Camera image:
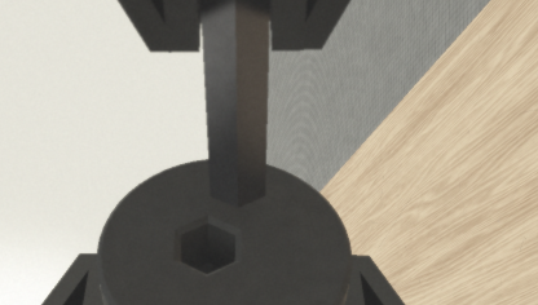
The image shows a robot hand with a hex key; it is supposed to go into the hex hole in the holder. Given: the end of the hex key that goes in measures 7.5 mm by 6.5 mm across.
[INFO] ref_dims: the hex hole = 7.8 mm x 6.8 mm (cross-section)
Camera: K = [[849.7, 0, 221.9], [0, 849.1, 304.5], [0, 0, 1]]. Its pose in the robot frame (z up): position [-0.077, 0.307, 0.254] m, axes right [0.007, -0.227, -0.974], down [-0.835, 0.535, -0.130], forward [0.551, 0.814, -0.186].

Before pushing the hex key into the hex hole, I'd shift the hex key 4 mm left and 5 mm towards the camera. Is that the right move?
No. Swing the hex key's rear end 3° towards the camera, pivoting on its tip. Then make that move, and push it straight in.
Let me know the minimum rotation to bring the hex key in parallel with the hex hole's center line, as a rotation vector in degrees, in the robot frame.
[1, -1, -3]
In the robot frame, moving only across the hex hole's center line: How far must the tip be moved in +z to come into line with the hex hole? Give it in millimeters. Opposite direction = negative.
3
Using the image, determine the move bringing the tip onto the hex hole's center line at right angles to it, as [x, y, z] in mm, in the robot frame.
[-4.9, 0.8, 3.5]
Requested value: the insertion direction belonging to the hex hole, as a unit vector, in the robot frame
[0.00, 0.97, -0.22]
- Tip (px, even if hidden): (237, 187)
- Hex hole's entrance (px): (207, 244)
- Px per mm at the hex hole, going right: 8.3
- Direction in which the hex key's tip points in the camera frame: [0.02, 0.59, 0.81]
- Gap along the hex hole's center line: 5 mm
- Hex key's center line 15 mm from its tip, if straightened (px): (240, 91)
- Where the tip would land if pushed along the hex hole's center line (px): (237, 213)
